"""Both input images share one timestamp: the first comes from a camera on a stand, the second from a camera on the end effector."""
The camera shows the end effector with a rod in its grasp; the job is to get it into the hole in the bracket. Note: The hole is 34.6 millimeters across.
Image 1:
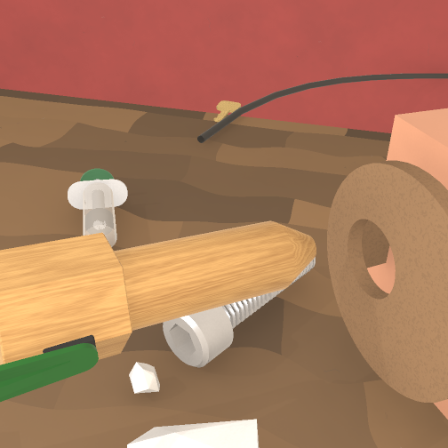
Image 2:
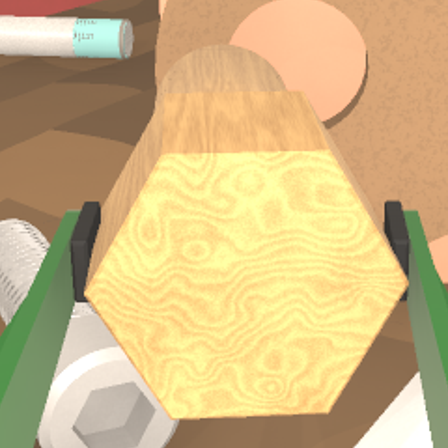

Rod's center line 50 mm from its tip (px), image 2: (228, 150)
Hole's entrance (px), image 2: (296, 68)
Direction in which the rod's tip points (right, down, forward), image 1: [0.83, -0.14, 0.54]
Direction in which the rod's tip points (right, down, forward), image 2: [-0.08, -0.30, 0.95]
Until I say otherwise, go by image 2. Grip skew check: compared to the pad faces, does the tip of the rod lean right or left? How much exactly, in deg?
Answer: Left, 4°
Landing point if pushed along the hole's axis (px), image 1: (347, 238)
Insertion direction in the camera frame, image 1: [0.88, -0.16, 0.45]
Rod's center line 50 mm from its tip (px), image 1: (203, 271)
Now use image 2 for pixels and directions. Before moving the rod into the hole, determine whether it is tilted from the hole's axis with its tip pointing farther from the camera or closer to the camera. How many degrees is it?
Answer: Farther, 4°
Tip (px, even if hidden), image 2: (220, 94)
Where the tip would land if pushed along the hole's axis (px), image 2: (223, 71)
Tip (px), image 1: (309, 247)
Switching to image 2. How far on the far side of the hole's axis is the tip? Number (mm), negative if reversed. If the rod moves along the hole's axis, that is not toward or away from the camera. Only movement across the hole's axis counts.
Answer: +1.8
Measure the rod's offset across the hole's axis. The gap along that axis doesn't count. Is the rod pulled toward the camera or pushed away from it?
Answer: pushed
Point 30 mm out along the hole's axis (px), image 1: (308, 275)
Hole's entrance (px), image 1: (369, 259)
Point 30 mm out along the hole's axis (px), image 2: (298, 104)
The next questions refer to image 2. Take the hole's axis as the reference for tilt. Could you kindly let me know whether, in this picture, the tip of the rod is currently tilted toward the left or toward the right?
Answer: The tip is tilted toward the left.
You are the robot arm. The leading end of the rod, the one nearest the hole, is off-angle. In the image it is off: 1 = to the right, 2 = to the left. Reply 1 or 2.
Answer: 2
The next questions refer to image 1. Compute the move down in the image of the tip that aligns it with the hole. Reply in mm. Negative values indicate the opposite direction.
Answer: +11.1
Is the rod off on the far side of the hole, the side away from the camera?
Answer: Yes
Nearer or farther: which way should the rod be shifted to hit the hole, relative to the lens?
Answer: Nearer
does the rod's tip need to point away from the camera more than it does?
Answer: no
